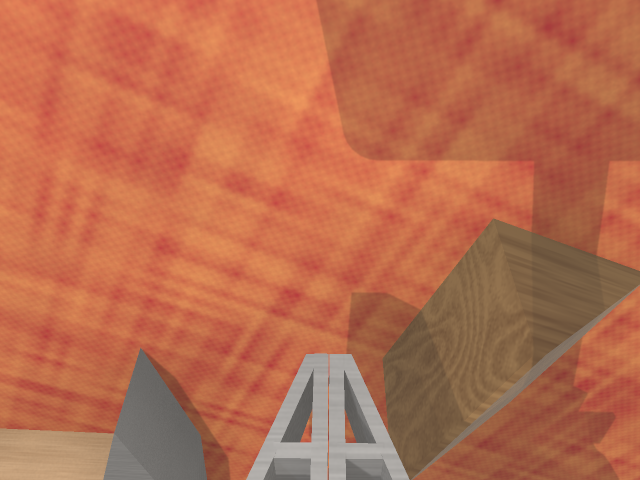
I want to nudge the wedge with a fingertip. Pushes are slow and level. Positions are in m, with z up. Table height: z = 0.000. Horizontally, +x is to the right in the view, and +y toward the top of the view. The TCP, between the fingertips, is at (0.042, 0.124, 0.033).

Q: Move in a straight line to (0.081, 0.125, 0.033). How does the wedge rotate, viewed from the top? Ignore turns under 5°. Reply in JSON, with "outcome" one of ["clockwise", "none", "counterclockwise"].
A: {"outcome": "clockwise"}

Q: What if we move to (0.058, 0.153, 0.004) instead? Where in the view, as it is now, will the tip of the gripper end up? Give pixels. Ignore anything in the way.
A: (407, 178)

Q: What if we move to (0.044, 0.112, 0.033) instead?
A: (339, 404)

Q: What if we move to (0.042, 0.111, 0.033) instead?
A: (332, 405)
